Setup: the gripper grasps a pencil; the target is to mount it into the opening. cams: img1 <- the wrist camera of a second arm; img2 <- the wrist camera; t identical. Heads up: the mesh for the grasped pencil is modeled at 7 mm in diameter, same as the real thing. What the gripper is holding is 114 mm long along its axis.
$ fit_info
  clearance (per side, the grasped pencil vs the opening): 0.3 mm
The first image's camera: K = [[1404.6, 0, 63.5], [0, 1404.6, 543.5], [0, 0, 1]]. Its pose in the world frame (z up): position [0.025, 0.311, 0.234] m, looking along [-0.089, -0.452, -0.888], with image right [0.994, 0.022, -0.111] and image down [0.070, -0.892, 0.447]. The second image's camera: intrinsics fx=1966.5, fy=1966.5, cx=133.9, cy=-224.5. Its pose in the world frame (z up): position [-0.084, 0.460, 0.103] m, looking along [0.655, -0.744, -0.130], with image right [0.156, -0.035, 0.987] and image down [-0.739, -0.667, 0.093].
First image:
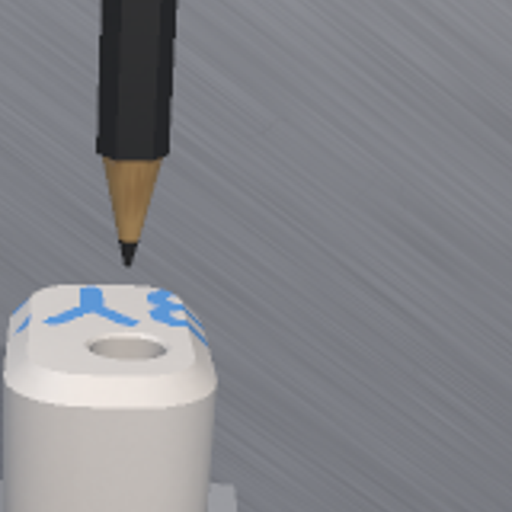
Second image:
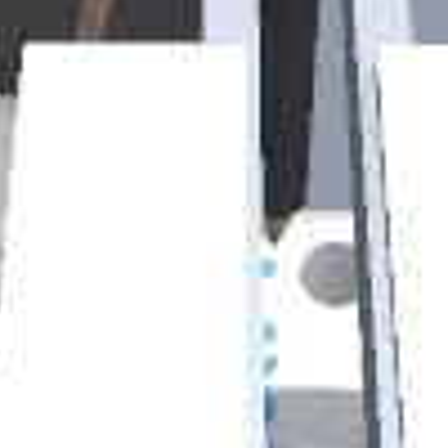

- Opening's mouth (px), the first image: (128, 345)
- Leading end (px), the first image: (127, 265)
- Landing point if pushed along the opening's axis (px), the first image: (125, 324)
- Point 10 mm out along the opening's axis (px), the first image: (132, 244)

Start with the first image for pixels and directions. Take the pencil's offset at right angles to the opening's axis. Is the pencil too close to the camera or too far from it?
Too far

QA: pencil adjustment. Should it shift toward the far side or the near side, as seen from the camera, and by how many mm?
Near side, 7 mm
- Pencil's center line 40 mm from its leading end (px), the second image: (282, 25)
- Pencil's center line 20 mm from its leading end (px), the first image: (136, 56)
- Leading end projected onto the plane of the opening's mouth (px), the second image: (272, 270)
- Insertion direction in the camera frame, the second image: [0.03, 0.67, 0.74]
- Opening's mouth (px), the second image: (334, 271)
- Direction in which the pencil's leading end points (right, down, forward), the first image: [-0.02, 0.89, 0.45]
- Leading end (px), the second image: (273, 242)
